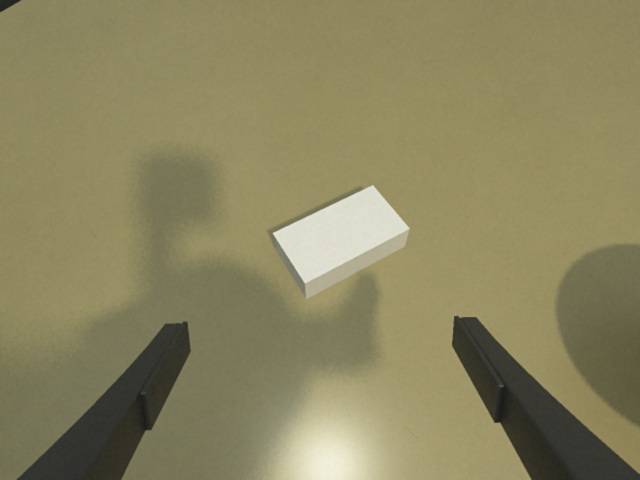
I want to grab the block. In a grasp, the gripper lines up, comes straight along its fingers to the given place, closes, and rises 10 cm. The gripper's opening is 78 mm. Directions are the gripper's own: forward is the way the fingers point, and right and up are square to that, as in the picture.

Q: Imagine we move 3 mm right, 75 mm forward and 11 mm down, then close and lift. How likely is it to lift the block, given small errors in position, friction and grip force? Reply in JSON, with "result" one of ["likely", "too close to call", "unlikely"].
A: {"result": "unlikely"}
